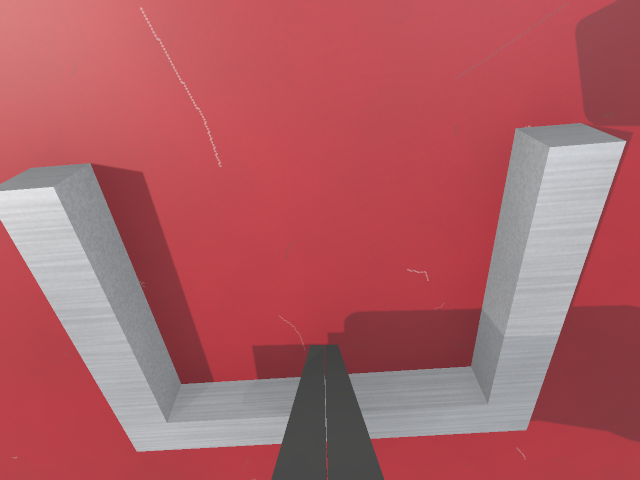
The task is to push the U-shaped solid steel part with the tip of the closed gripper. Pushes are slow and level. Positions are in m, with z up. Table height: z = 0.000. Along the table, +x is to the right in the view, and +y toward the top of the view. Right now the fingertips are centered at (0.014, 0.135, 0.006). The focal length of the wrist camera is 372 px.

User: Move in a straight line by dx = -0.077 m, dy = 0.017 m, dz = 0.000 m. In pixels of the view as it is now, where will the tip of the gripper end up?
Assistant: (58, 313)

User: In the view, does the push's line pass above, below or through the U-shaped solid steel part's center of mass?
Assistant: Through it

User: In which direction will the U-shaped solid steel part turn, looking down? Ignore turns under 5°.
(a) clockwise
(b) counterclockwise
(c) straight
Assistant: c

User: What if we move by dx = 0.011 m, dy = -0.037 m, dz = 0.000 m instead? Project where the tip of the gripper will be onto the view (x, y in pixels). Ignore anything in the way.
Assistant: (353, 423)

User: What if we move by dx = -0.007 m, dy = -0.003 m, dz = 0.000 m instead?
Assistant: (301, 359)
